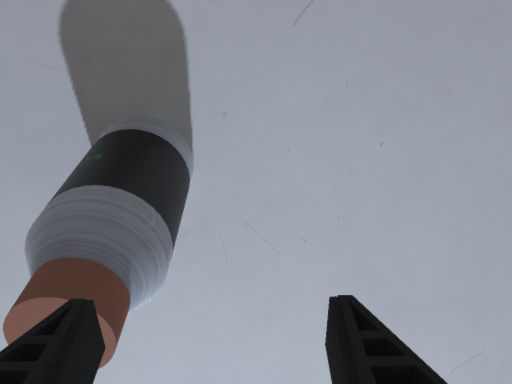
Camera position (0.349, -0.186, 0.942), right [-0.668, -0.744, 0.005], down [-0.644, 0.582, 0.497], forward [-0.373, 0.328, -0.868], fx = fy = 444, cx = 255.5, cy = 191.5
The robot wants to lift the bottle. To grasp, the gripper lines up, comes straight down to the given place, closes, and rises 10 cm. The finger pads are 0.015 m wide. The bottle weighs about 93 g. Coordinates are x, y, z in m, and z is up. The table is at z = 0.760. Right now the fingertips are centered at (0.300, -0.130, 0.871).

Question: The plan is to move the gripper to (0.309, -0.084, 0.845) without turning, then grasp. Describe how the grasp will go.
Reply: It's held firmly, and lifts cleanly.

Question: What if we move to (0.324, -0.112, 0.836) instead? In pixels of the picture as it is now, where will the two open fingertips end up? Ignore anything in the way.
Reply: (29, 216) and (205, 214)

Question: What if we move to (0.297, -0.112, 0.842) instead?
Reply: (98, 284) and (269, 282)

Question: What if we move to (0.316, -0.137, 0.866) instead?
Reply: (68, 252) and (303, 249)
